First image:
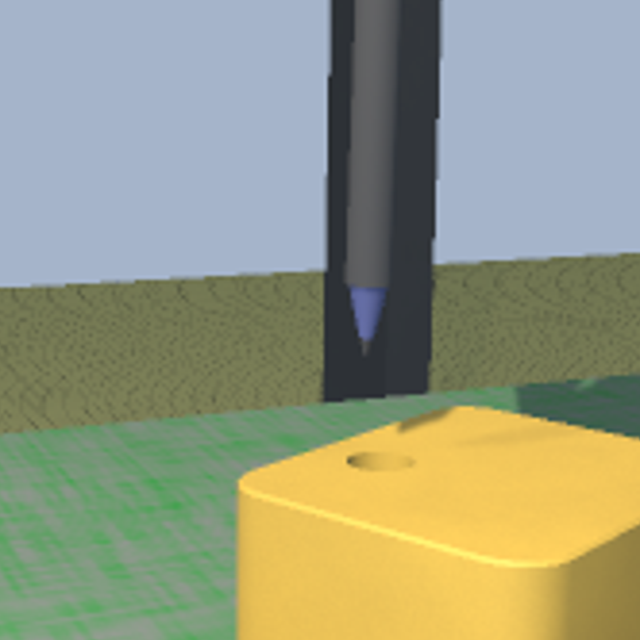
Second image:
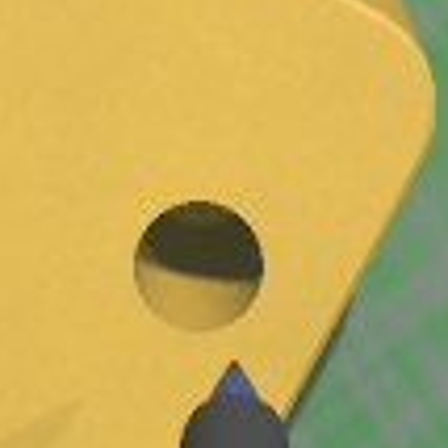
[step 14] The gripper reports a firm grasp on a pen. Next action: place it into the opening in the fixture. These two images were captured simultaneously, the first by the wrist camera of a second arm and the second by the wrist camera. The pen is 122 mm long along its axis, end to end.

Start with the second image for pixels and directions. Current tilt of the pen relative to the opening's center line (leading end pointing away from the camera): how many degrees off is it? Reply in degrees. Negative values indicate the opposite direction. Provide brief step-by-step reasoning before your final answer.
If it were straight, the pen would be seen about 24° from end-on
It's seen about 26° from end-on
Its rear end leans 26 - 24 = 2° further from the camera, so its leading end points nearer to the camera
Final answer: -2
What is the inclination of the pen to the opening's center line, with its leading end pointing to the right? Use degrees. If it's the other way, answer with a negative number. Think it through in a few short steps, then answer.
Leading end at (234, 365)
10 mm back along its center line: (234, 425)
If it were straight, that would be at (235, 421)
The difference has a component of 1.0 px to the left
At about 12.43 px/mm, that's 1.0 / 12.43 = 0.1 mm
Its rear end leans asin(0.1 / 10) = 1° that way, so its leading end points to the right
Final answer: +1
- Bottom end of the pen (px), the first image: (365, 355)
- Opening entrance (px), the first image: (380, 461)
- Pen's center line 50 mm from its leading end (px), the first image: (376, 82)
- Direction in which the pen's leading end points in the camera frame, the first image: [-0.03, 0.99, 0.13]
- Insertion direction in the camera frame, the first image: [-0.02, 0.99, 0.16]
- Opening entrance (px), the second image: (198, 266)
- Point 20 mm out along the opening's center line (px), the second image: (195, 358)
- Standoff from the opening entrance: 20.0 mm
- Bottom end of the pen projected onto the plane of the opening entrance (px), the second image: (232, 272)
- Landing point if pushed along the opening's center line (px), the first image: (363, 459)
